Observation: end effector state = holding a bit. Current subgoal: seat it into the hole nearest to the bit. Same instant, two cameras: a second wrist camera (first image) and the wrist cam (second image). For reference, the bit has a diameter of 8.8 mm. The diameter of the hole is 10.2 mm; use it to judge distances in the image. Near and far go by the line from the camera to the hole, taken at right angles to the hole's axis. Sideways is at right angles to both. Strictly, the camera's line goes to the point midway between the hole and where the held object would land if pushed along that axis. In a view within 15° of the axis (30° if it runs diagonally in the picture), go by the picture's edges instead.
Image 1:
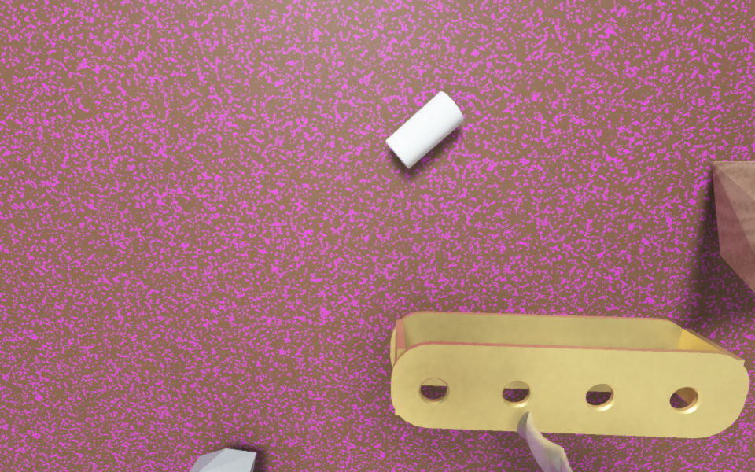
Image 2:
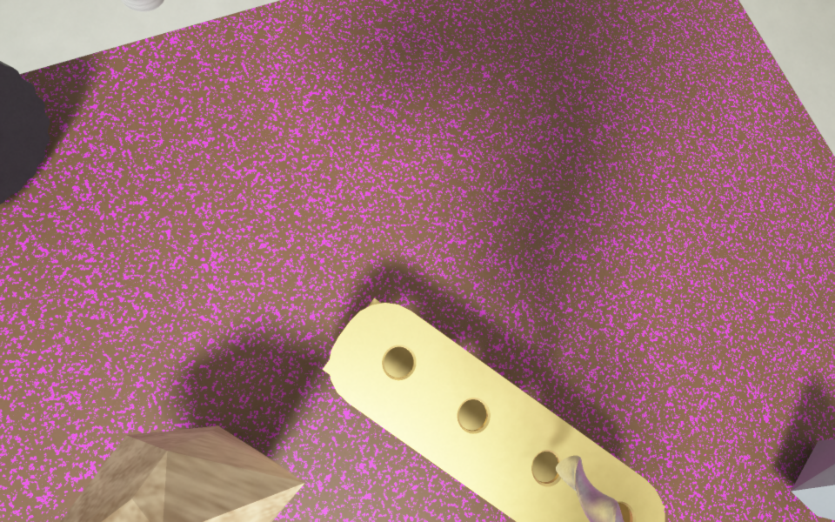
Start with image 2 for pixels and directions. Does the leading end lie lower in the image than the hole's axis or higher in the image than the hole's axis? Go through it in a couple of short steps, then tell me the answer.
Leading end at [568, 463], hole at [547, 468]
Gap along the axis ≈ 8.6 mm
Pushed straight in, it lands at [554, 455]
Its miss has a component of 14.8 px up in the image
Scale that way ≈ 3.06 px/mm
Offset = 14.8 / 3.06 = 4.8 mm
So: Higher
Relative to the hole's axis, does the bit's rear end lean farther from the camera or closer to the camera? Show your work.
Leading end at [568, 463]
20 mm back along its center line: [597, 503]
If it were straight, that would be at [607, 489]
The difference has a component of 1.9 px closer to the camera
At about 3.68 px/mm, that's 1.9 / 3.68 = 0.5 mm
Its rear end leans asin(0.5 / 20) = 1° that way, so its leading end points farther from the camera
So: Closer
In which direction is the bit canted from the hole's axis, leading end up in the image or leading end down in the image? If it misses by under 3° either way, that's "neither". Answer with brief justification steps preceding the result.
Leading end at [568, 463]
20 mm back along its center line: [597, 503]
If it were straight, that would be at [607, 489]
The difference has a component of 17.5 px down in the image
At about 3.9 px/mm, that's 17.5 / 3.9 = 4.5 mm
Its rear end leans asin(4.5 / 20) = 13° that way, so its leading end points up in the image
So: Up
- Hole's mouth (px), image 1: [517, 394]
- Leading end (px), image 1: [524, 422]
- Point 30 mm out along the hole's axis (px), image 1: [554, 464]
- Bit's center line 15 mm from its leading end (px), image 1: [544, 448]
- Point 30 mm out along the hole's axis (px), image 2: [602, 509]
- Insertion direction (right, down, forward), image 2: [-0.15, 0.17, 0.97]
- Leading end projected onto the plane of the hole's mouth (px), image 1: [515, 405]
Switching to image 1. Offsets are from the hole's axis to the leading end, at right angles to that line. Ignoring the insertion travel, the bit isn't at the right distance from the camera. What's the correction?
Bring it closer to the camera.
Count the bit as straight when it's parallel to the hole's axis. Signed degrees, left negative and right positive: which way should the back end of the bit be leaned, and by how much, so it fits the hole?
-8°
